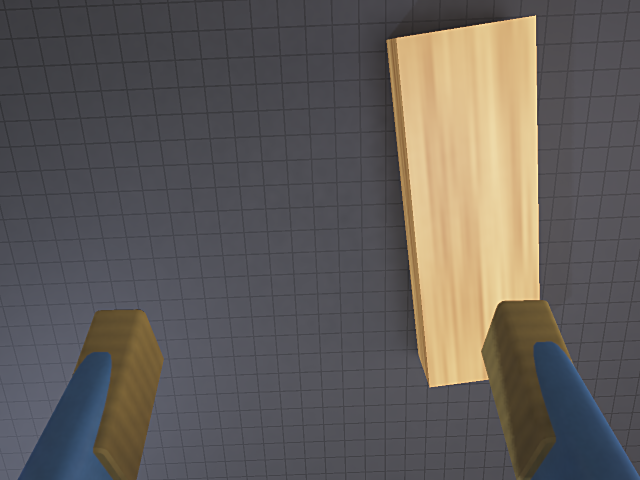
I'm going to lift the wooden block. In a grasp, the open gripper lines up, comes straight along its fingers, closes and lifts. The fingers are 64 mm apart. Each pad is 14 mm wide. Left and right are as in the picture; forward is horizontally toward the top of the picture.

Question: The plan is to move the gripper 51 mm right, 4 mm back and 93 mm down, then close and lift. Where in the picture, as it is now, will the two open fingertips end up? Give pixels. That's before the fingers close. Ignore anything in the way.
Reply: (371, 214) and (548, 210)

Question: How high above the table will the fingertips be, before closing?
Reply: 7 mm

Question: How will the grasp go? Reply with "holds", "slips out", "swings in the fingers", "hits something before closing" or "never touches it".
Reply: holds

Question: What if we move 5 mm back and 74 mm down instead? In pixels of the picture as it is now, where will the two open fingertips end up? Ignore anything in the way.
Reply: (222, 234) and (416, 230)

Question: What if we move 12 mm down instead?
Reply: (172, 306) and (470, 299)

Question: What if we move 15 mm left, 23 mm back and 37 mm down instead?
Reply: (148, 343) and (382, 337)

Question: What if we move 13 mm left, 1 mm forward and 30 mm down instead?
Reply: (139, 270) and (398, 264)

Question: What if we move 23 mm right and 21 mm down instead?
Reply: (279, 288) and (557, 282)

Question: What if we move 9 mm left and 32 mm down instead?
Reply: (157, 270) and (414, 264)
